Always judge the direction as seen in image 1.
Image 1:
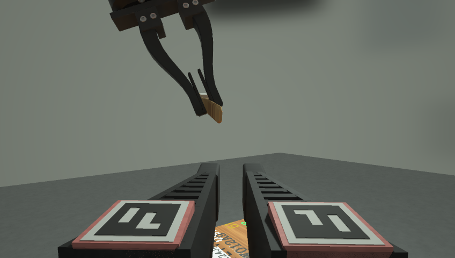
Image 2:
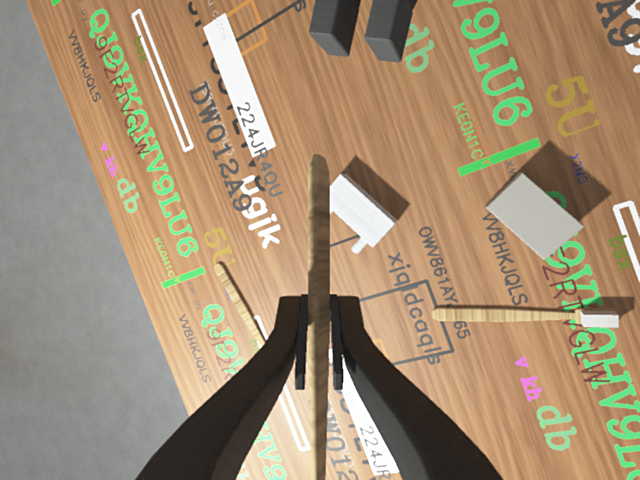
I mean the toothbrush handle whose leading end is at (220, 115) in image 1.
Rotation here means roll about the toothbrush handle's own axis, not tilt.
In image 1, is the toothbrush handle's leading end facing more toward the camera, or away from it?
toward
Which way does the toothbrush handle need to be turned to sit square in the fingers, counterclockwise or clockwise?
counterclockwise
